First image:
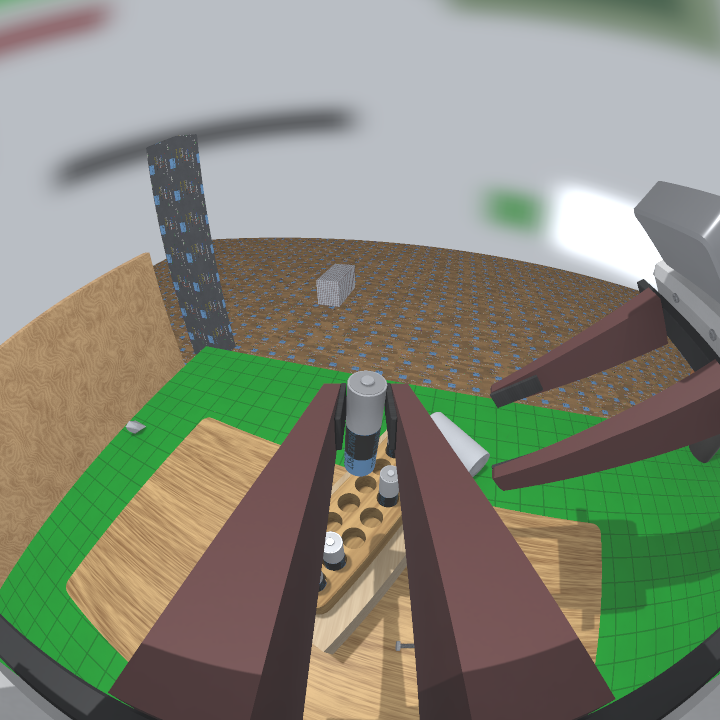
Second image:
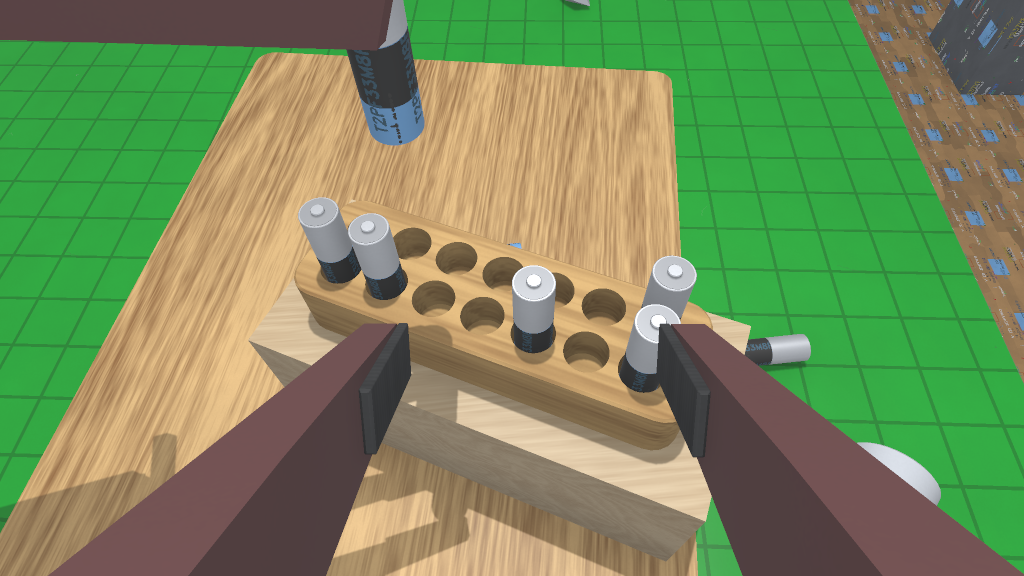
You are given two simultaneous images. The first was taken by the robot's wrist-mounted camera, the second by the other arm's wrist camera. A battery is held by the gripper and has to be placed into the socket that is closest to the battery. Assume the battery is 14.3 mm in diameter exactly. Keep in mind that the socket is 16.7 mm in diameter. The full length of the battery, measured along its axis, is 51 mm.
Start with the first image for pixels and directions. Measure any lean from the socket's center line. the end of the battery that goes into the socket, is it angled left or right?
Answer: left
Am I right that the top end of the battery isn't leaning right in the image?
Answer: No
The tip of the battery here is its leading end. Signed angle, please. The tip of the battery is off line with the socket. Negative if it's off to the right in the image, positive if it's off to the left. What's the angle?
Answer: 4°
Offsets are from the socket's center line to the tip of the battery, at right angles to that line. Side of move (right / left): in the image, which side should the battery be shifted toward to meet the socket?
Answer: Left
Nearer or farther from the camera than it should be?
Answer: farther
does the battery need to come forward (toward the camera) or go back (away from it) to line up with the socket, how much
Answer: forward, 0.9 mm
